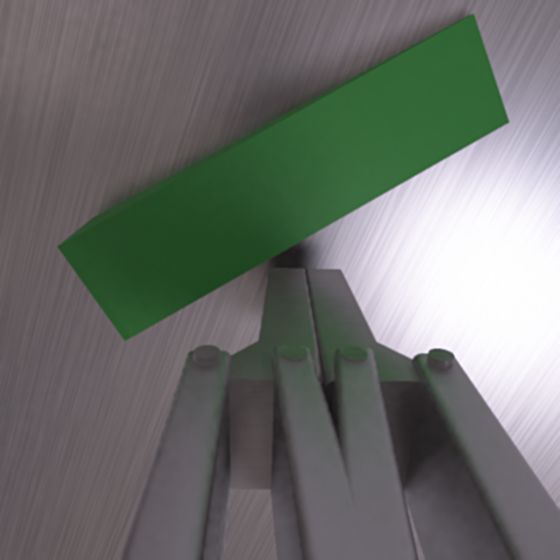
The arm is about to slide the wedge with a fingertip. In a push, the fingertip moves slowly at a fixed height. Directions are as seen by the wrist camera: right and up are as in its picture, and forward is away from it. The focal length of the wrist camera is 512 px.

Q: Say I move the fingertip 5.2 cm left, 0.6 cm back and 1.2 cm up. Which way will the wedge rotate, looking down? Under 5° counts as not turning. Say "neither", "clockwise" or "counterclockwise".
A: clockwise

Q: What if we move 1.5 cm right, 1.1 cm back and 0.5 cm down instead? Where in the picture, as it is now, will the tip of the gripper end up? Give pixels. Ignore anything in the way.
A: [365, 332]

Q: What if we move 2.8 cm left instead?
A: [201, 309]
